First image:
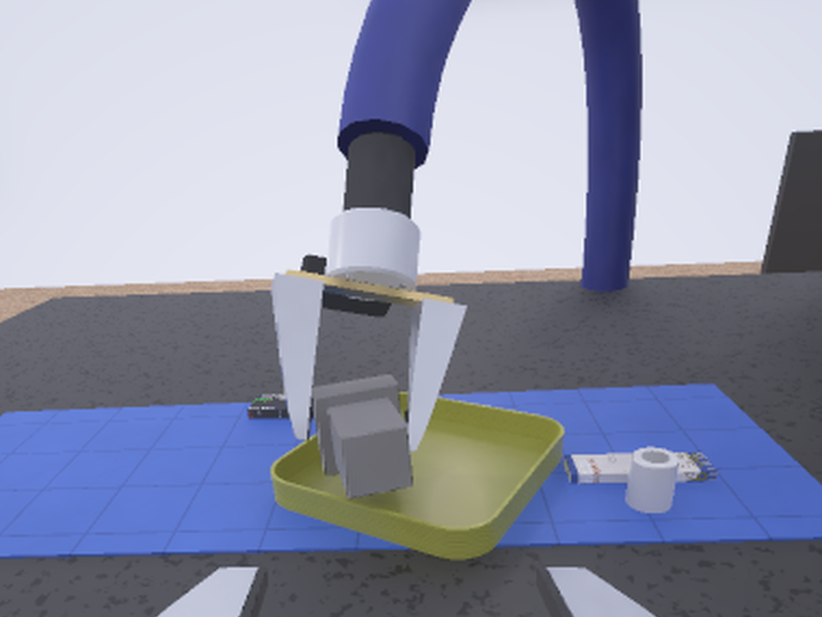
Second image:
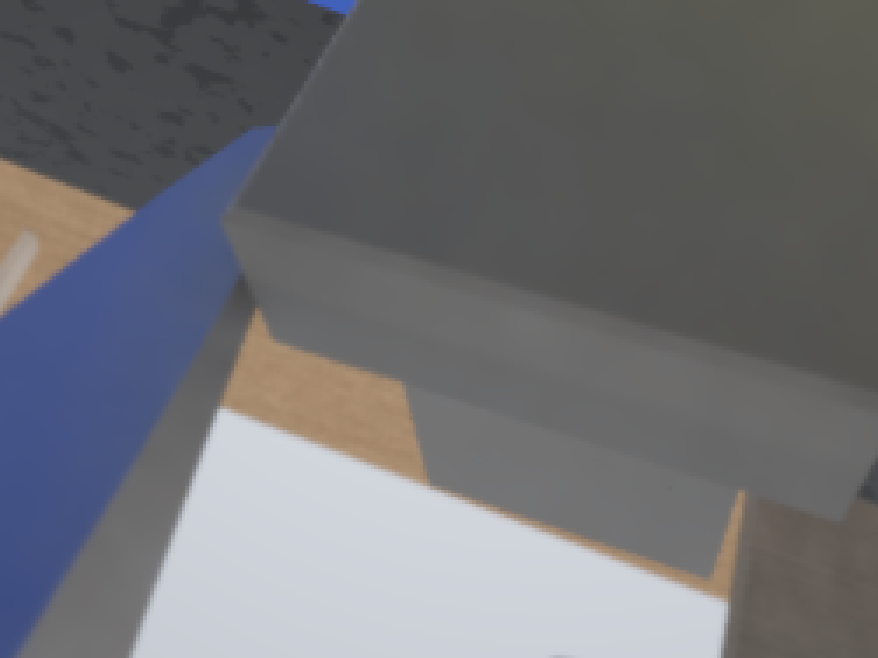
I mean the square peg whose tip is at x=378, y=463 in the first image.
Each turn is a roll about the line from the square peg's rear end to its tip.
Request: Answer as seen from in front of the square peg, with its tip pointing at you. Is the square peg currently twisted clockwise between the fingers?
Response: no
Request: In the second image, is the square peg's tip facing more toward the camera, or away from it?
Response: away
